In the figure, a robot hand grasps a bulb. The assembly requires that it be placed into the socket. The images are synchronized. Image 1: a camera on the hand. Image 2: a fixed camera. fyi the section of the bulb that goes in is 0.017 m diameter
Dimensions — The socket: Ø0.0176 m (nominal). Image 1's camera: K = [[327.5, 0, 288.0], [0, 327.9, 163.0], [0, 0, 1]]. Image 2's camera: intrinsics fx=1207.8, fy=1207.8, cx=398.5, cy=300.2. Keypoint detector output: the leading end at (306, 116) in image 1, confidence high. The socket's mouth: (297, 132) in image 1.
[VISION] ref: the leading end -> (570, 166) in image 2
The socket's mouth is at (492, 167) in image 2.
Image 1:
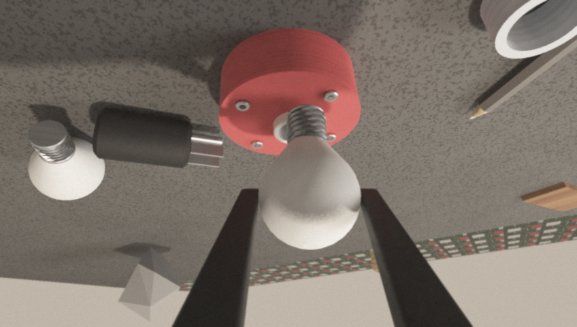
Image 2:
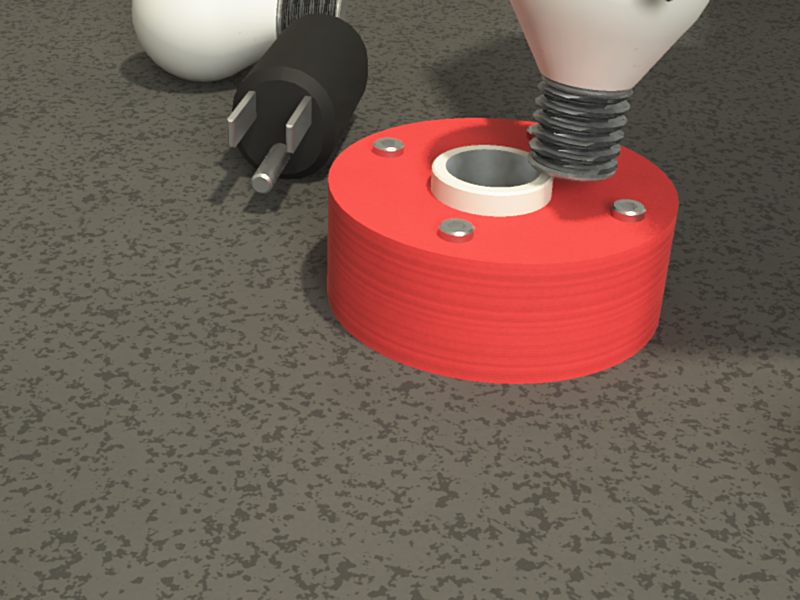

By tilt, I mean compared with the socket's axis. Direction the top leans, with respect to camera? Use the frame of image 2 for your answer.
Away from the camera.

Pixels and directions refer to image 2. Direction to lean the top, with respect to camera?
Toward the camera.

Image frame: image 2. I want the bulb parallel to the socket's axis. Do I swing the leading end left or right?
right

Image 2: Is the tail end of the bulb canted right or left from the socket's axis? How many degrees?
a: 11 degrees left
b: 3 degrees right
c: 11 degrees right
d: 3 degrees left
b
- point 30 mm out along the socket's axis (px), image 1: (301, 191)
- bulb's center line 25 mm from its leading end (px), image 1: (307, 165)
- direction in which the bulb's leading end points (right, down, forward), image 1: [0.00, -0.84, 0.54]
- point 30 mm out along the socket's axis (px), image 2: (506, 6)
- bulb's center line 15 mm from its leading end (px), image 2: (585, 87)
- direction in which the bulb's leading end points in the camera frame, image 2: [-0.11, 0.89, 0.43]
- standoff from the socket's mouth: 0.001 m
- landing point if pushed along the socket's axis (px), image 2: (570, 171)
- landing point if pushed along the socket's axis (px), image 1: (305, 114)

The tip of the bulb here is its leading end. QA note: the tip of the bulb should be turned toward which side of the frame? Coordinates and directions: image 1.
Left

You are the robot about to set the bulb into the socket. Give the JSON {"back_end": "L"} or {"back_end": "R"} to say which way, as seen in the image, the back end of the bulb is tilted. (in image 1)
{"back_end": "L"}
